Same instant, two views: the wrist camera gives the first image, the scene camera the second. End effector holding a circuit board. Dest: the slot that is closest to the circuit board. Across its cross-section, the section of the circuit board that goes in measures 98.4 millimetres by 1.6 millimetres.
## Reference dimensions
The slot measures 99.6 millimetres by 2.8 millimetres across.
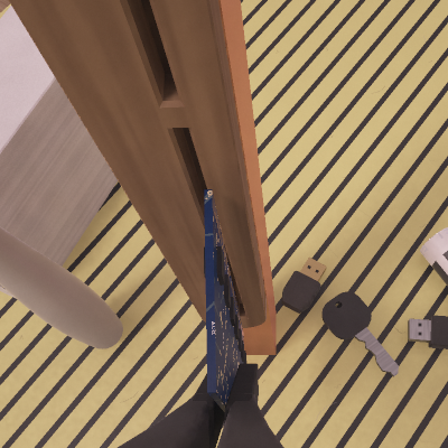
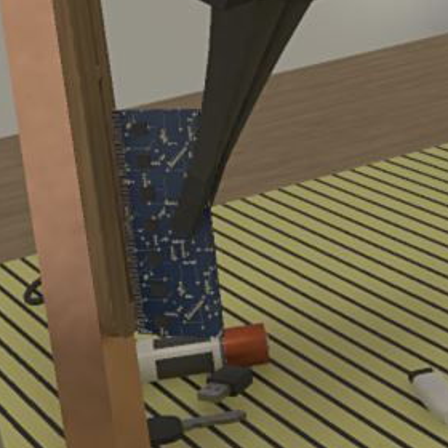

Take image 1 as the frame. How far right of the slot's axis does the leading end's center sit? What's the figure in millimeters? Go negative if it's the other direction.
2.3
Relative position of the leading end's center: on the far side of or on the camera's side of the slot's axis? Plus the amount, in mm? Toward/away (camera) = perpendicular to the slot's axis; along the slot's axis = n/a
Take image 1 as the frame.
far side, 13.2 mm
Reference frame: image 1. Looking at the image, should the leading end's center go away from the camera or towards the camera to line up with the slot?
towards
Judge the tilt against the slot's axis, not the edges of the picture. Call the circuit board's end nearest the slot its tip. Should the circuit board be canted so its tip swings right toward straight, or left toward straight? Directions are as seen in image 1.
Right
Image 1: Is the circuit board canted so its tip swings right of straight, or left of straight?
Left
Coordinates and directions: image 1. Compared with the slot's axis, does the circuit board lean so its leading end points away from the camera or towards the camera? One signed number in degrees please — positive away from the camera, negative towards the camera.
0.4
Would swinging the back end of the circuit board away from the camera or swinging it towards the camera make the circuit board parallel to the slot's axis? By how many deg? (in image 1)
away, 0.4°
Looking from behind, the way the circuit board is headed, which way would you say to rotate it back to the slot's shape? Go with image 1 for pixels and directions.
Counterclockwise.
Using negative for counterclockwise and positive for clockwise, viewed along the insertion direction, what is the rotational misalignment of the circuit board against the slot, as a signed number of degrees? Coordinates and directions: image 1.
+2.5°
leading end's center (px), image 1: [230, 285]
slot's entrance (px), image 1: [223, 260]
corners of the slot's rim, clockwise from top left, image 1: [174, 137], [189, 136], [246, 316], [238, 317]
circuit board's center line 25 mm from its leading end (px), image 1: [233, 365]
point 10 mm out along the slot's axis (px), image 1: [222, 293]
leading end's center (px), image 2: [125, 222]
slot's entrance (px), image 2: [116, 192]
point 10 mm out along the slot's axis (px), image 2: [136, 193]
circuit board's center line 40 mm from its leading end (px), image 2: [209, 224]
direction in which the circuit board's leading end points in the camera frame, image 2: [-0.91, 0.05, 0.42]
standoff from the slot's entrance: 1.9 mm
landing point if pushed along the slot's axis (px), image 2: [121, 222]
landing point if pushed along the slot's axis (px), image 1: [230, 279]
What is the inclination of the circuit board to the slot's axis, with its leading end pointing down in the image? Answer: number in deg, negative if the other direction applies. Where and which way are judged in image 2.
0.9
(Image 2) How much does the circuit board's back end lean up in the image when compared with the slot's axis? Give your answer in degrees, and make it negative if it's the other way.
0.9
